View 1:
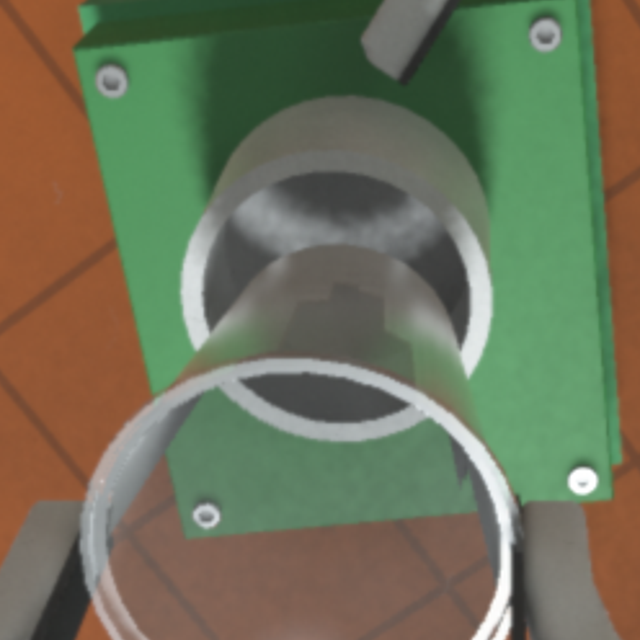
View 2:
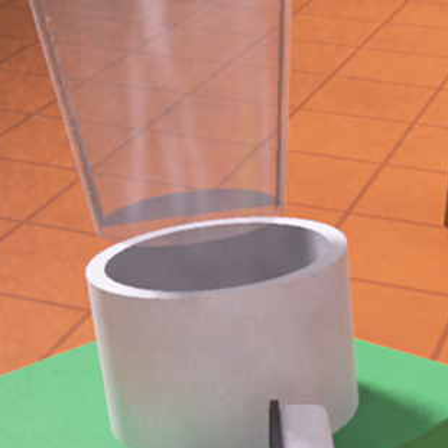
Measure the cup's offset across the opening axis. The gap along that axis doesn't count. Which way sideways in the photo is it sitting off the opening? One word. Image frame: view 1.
right

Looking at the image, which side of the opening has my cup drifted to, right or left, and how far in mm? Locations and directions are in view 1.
Right, 2.2 mm

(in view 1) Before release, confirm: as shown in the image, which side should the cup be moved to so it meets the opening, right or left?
Left

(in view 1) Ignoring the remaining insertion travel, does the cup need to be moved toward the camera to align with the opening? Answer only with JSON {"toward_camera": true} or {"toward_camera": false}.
{"toward_camera": true}
